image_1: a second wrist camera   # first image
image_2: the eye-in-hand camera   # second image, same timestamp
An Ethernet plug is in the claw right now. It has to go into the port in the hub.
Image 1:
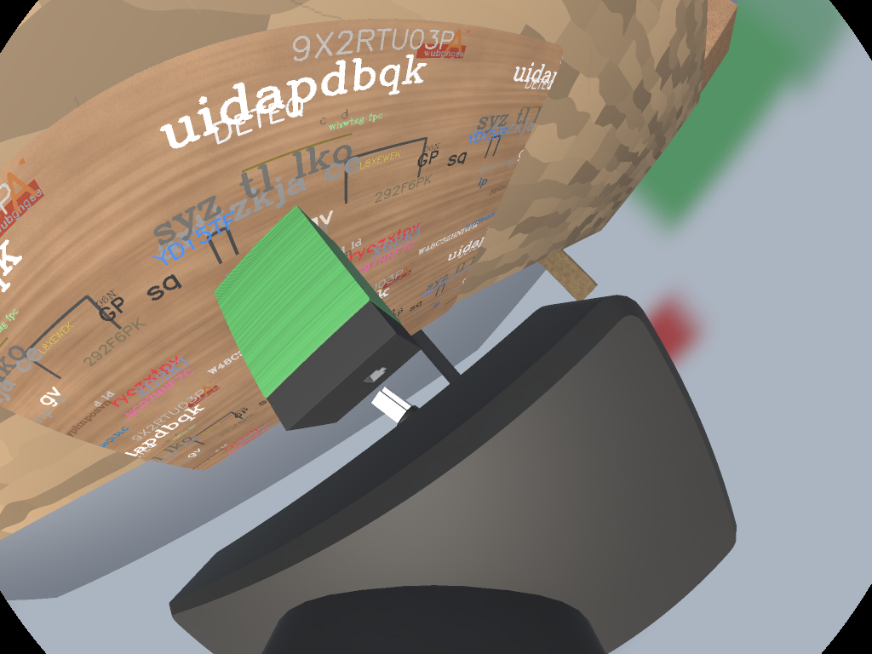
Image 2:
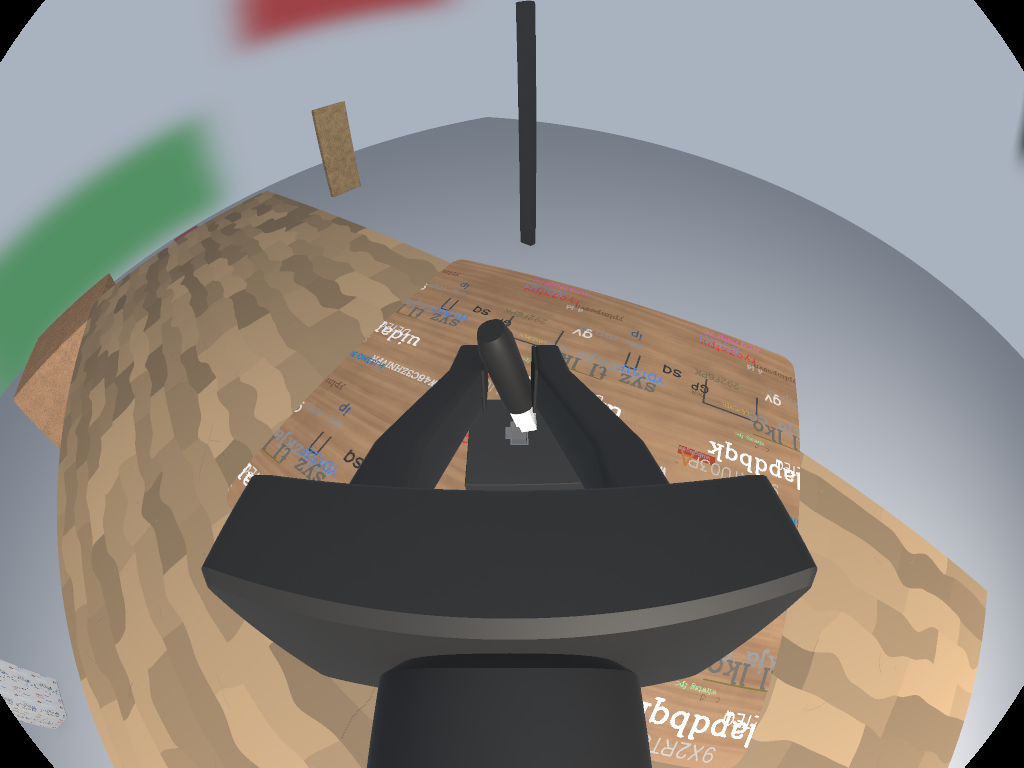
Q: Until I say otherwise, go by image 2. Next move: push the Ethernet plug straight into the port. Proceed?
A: Not yet. Swing the Ethernet plug's tail end 15° right, pivoting on its tip. Move the Ethernet plug 4 mm left and 1 mm towards the camera. Then guide it straight in.
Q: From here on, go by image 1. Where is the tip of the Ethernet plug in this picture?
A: (379, 396)
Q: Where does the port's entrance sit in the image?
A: (374, 376)
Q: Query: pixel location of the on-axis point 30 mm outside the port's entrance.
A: (416, 428)
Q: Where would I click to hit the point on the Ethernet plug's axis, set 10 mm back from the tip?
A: (396, 409)
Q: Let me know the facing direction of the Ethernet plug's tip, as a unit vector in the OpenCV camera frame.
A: [-0.81, -0.53, 0.25]
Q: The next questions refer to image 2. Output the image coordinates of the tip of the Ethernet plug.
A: (528, 420)
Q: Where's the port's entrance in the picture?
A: (519, 432)
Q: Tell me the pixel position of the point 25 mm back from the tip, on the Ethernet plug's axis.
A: (513, 384)
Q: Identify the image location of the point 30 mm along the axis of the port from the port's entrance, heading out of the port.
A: (518, 390)
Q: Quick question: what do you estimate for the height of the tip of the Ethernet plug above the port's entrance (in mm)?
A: 8
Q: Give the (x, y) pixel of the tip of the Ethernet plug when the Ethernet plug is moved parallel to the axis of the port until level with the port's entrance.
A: (528, 431)
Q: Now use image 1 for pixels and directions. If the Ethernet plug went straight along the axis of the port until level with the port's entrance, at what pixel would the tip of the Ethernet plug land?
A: (368, 382)
